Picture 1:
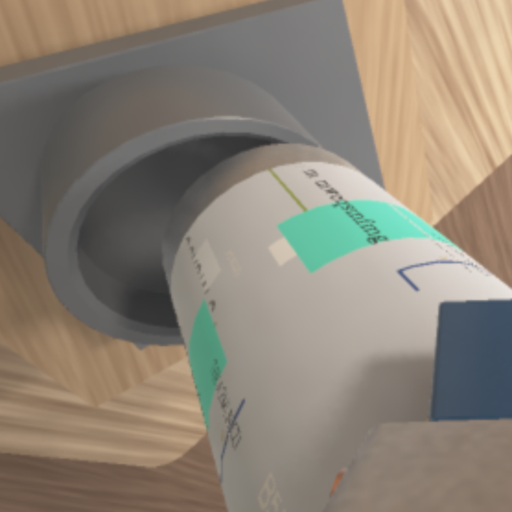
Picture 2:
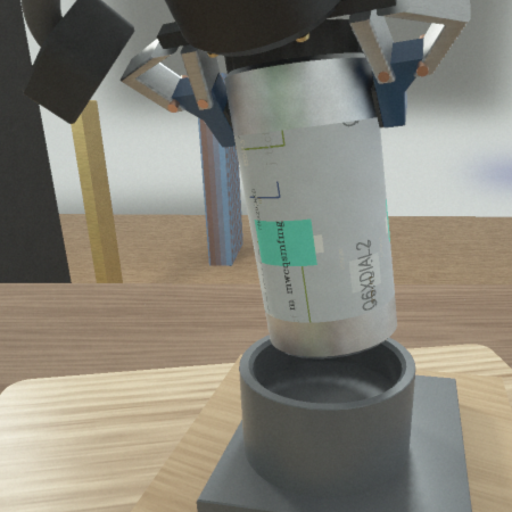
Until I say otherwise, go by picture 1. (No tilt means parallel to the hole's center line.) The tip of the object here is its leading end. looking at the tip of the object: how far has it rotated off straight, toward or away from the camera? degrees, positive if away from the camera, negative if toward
+8°
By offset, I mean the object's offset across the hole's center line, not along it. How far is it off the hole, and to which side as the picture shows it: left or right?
14.8 mm to the right
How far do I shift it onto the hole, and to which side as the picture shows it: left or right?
14.8 mm to the left
